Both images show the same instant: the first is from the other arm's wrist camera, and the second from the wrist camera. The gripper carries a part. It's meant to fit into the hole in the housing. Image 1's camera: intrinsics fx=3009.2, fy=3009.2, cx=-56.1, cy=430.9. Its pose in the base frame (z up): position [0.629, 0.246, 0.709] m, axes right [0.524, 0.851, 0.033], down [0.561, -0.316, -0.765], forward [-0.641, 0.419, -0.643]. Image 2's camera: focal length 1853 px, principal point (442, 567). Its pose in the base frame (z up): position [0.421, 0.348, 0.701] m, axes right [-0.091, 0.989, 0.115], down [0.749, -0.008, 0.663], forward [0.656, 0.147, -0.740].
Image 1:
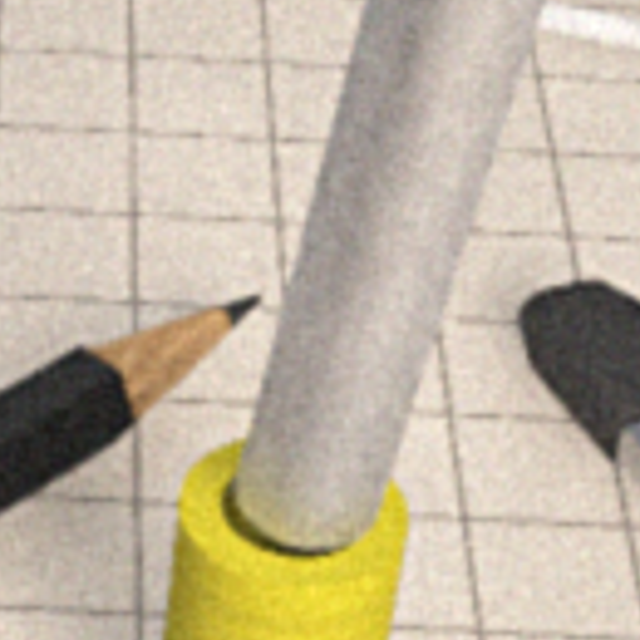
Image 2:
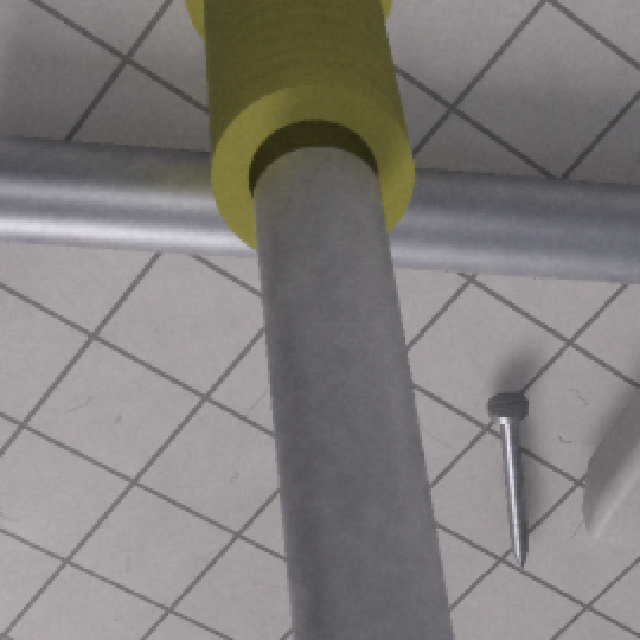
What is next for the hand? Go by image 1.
Tilt the part's back end 6° left and 5° farther from the camera, pivoting on its tip. Shift the part 0.8 mm left and 0.5 mm farther from the camera. Then guide it straight in.
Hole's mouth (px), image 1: (293, 508)
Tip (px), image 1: (306, 495)
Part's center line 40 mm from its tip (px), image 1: (431, 76)
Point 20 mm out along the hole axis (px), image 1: (324, 296)
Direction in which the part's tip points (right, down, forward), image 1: [-0.12, 0.69, 0.71]
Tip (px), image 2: (317, 199)
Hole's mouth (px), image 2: (313, 178)
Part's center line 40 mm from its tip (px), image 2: (362, 552)
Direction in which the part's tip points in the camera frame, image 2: [-0.12, -0.75, 0.65]
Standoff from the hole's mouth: 1.9 mm
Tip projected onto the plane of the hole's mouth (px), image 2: (315, 187)
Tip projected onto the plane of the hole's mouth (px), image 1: (303, 514)
